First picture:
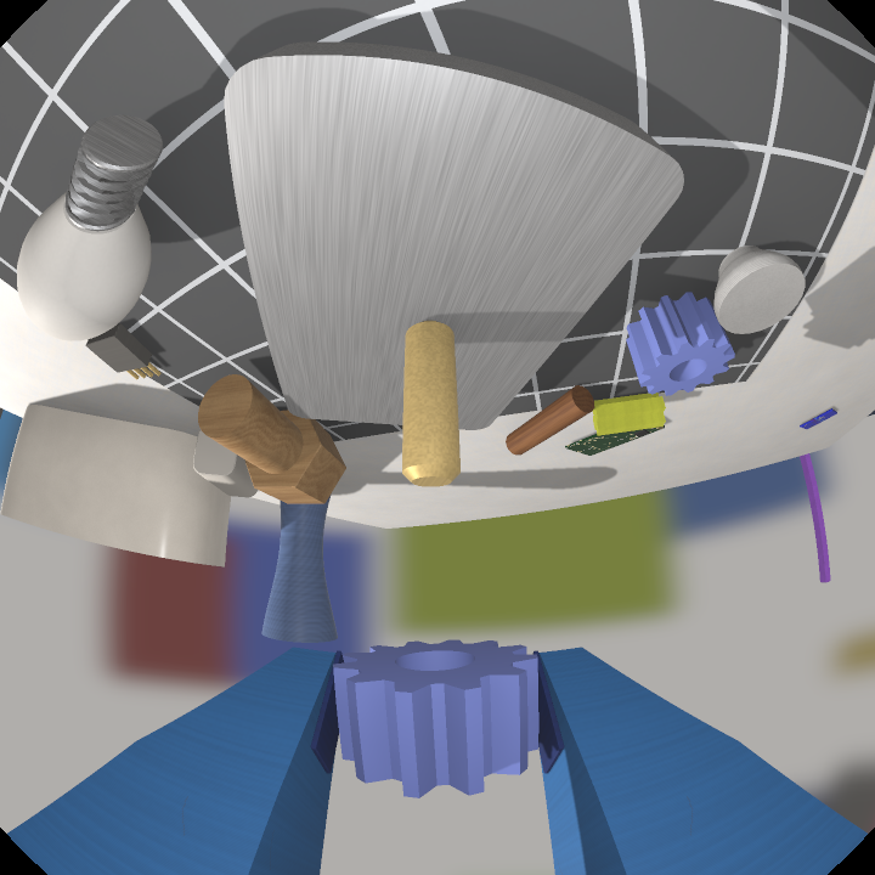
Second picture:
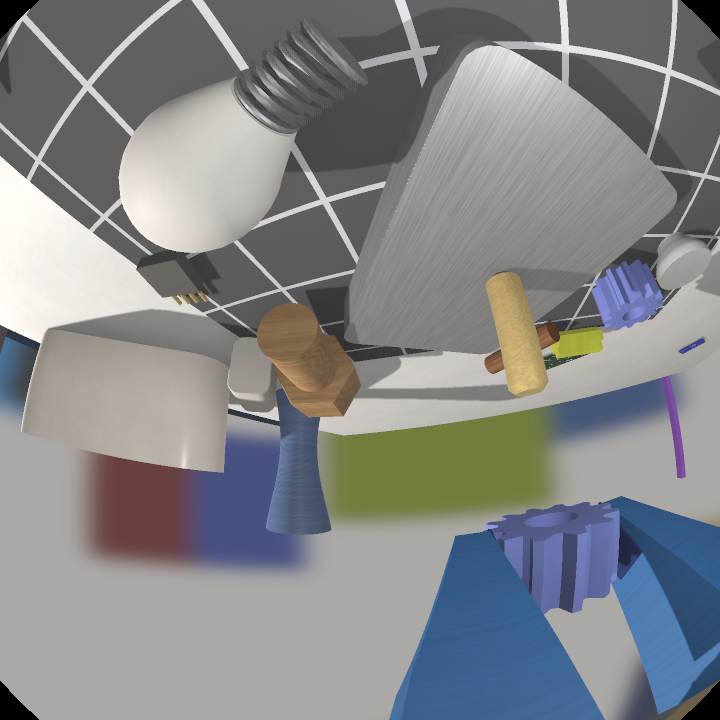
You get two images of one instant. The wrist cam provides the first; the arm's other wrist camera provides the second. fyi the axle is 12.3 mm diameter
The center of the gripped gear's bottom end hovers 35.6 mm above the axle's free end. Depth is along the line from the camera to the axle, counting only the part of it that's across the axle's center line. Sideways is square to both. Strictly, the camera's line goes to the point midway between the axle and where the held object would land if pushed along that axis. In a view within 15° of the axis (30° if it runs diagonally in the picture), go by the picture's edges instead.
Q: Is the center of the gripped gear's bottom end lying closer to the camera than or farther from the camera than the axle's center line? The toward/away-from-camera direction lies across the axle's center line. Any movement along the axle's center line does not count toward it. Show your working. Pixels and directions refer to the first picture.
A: The first picture: leading end at (435, 659), axle at (431, 482)
The second picture: leading end at (551, 519), axle at (529, 392)
Let g be the gap along the axis, d the offset away from the first picture's camera, and s the offset to the right in the first picture
s ≈ 0.1 mm
In the first picture it looks 33.3 mm out along the axis: 0.97 g + 0.26 d = 33.3
In the second picture it looks 2.3 mm across the axis (right is positive): -0.56 d + 0.83 s = 2.3
Solving: g = 35.4 mm, d = -4.0 mm
=> closer

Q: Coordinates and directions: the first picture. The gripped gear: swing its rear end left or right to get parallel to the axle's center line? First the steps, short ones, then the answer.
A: Leading end at (435, 659)
10 mm back along its center line: (437, 707)
If it were straight, that would be at (436, 707)
The difference has a component of 1.5 px right
At about 5.39 px/mm, that's 1.5 / 5.39 = 0.3 mm
Its rear end leans asin(0.3 / 10) = 2° that way, so its leading end points left
=> left

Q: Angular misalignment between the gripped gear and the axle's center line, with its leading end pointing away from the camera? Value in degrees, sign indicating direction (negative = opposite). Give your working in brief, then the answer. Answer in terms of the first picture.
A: If it were straight, the gripped gear would be seen about 103° from end-on
It's seen about 105° from end-on
Its rear end leans 105 - 103 = 2° farther from the camera, so its leading end points closer to the camera
=> -2
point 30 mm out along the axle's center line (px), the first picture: (434, 628)
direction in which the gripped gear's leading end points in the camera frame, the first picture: [-0.05, -0.94, 0.34]
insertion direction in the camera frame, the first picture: [-0.02, -0.93, 0.38]
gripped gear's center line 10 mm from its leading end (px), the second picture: (551, 554)
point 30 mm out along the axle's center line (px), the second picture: (541, 498)
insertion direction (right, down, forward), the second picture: [-0.02, -0.93, 0.38]
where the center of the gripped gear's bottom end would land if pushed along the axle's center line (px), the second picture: (537, 388)
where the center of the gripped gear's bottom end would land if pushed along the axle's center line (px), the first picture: (431, 476)
